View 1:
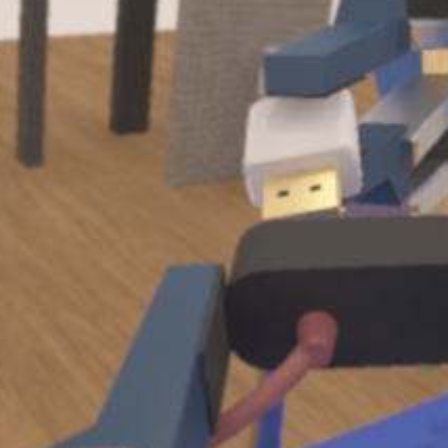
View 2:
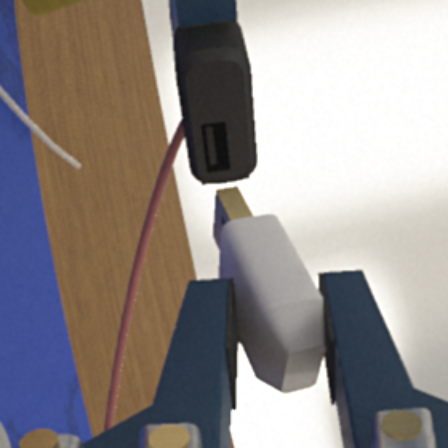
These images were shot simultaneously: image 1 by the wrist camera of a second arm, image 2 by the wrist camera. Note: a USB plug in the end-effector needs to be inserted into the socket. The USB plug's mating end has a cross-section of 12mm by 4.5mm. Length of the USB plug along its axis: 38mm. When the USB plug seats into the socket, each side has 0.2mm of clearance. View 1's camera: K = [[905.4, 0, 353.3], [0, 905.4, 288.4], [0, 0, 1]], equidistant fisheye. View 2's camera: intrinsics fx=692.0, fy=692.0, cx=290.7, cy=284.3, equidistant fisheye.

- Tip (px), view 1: (302, 223)
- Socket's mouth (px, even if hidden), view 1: (319, 269)
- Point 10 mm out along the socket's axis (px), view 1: (320, 238)
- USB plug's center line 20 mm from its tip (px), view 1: (303, 154)
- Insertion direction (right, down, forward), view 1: [0.01, 0.49, -0.87]
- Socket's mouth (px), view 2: (216, 147)
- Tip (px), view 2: (224, 210)
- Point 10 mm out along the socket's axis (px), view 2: (220, 179)
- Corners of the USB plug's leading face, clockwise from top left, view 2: (214, 188), (238, 184), (234, 232), (212, 236)
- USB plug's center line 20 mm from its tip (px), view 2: (261, 286)
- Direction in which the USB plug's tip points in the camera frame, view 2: [-0.37, -0.71, 0.60]
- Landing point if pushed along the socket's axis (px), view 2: (216, 159)
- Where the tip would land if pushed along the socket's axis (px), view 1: (298, 271)
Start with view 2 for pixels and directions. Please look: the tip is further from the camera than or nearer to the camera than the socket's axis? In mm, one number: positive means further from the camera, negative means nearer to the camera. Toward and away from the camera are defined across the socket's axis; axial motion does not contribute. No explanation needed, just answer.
3.0
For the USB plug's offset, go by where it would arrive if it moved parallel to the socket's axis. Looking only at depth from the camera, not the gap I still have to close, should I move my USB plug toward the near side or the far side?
Toward the near side.
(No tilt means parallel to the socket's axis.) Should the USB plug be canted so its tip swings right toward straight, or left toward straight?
Right
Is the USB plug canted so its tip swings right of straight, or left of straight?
Left
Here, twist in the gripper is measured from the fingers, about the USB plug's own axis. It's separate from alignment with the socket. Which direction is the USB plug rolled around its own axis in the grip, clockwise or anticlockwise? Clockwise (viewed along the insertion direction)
Clockwise
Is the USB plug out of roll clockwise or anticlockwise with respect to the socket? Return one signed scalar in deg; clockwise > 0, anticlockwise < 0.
9
